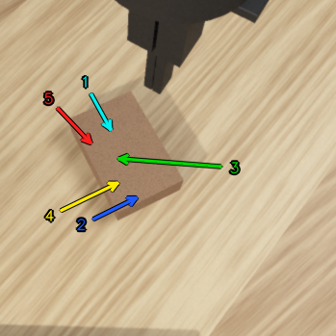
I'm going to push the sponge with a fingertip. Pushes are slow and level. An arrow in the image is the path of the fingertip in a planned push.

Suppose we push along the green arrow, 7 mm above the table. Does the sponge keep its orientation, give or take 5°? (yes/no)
no
